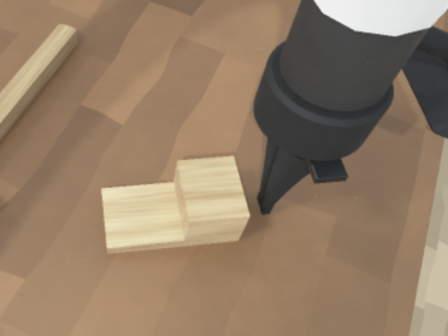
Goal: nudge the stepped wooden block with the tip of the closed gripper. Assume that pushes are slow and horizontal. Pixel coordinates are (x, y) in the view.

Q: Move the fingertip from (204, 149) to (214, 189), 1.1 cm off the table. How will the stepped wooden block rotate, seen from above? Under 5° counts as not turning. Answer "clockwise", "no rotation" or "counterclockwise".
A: clockwise
